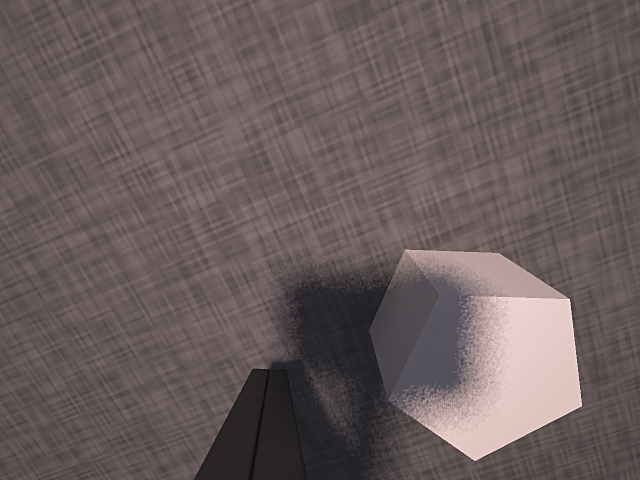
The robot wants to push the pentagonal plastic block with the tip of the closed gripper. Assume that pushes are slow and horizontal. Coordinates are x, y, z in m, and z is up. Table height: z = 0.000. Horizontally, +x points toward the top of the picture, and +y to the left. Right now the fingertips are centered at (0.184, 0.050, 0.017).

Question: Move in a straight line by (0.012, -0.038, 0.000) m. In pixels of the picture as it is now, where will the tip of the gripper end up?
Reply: (434, 345)

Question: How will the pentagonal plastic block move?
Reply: It slides along with almost no turn.
